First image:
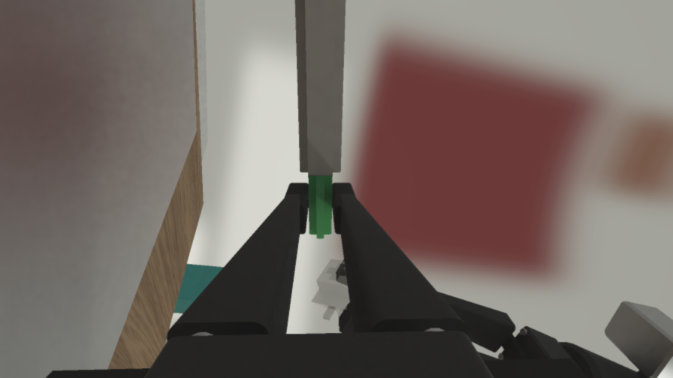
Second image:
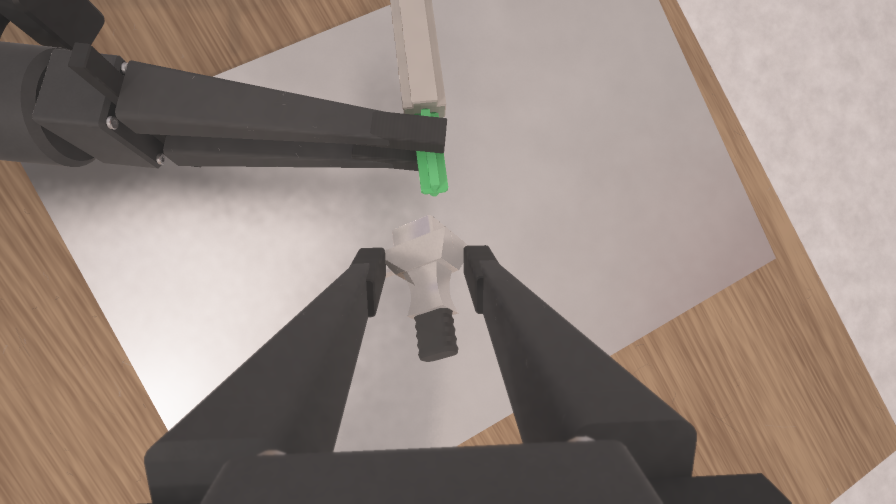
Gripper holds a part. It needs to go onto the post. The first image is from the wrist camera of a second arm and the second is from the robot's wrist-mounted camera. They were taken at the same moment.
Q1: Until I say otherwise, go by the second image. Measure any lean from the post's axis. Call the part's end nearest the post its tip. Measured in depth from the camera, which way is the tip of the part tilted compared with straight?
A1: Away from the camera

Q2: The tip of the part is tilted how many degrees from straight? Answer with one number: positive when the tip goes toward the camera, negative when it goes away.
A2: -15°

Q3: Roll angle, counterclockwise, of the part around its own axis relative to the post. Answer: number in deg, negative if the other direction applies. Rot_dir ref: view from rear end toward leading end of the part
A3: 29

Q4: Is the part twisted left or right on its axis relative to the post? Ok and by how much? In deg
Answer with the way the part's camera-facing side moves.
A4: Left, 29°

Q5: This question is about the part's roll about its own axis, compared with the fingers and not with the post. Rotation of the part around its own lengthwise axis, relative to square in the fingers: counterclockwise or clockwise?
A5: Counterclockwise

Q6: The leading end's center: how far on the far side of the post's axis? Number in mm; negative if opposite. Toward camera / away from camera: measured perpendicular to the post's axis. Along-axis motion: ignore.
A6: -9.7

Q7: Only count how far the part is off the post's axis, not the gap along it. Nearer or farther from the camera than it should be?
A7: nearer
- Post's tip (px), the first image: [320, 234]
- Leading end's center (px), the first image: [337, 271]
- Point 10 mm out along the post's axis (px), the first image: [320, 249]
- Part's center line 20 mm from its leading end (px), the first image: [346, 298]
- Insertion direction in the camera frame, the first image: [0.02, -0.89, -0.45]
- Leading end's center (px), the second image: [422, 231]
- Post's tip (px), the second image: [435, 193]
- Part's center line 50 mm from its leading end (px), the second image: [438, 353]
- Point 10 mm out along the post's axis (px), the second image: [437, 215]
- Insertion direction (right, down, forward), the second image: [-0.13, -0.97, 0.21]
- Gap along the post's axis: 18.7 mm
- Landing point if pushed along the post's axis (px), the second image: [416, 187]
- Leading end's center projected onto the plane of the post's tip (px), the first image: [338, 242]
